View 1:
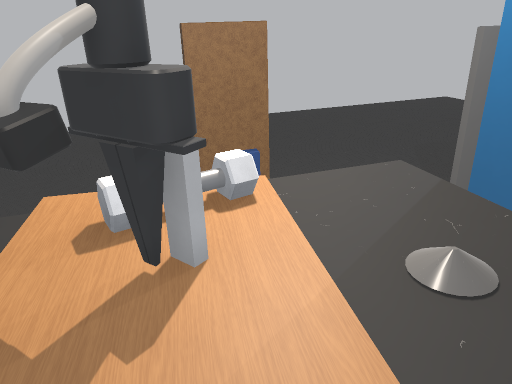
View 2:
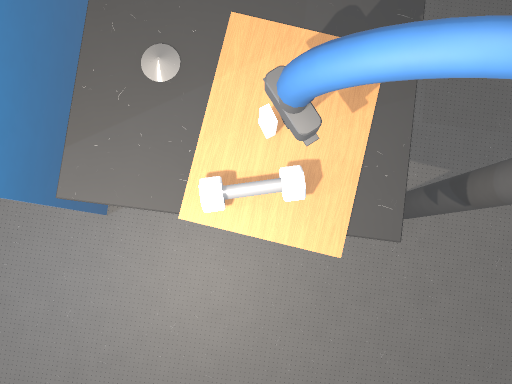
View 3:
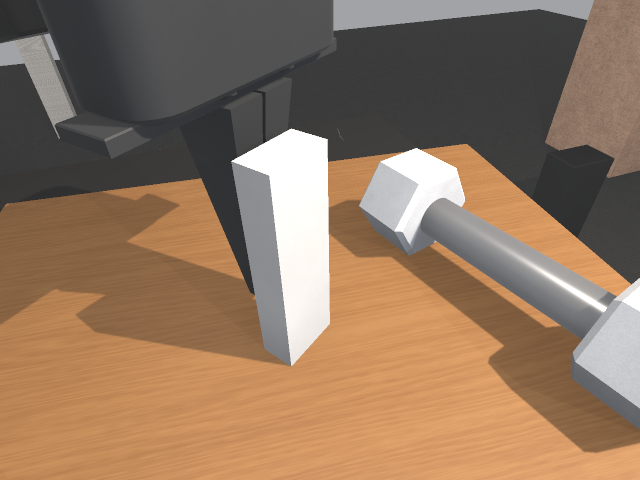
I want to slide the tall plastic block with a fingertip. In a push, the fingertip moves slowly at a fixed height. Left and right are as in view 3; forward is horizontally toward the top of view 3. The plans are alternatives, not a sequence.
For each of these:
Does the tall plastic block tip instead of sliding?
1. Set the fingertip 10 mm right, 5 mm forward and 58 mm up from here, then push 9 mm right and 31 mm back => Yes
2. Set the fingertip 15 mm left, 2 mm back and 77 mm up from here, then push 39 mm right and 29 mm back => Yes
